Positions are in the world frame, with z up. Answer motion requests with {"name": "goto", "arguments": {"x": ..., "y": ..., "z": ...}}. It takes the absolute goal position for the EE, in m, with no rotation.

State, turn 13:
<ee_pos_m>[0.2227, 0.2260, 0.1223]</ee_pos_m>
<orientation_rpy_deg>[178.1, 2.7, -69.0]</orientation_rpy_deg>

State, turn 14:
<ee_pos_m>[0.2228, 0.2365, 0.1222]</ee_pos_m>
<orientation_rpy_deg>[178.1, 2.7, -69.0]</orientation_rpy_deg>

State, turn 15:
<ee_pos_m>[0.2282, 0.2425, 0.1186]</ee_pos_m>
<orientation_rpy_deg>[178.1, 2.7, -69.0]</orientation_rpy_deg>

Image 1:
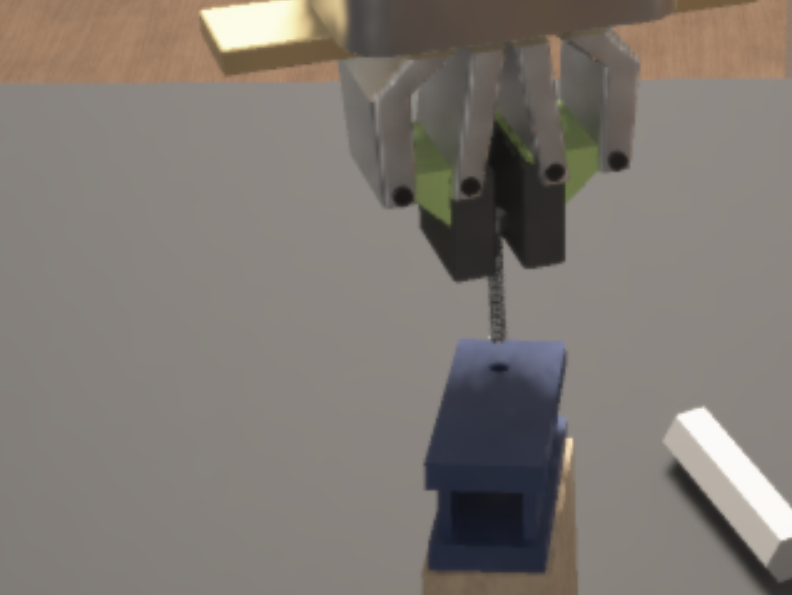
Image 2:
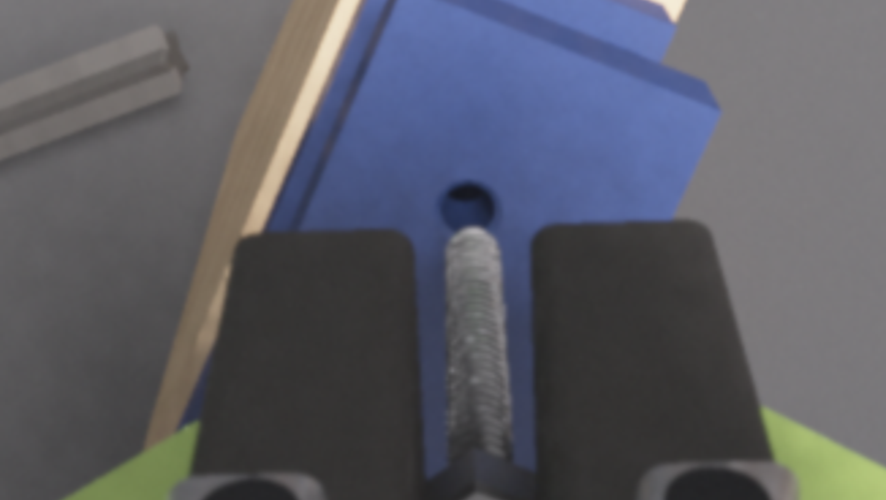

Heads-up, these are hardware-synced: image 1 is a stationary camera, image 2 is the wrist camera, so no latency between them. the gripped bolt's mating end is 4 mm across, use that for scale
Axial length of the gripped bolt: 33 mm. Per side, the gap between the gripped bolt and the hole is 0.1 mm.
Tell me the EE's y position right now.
0.2425 m
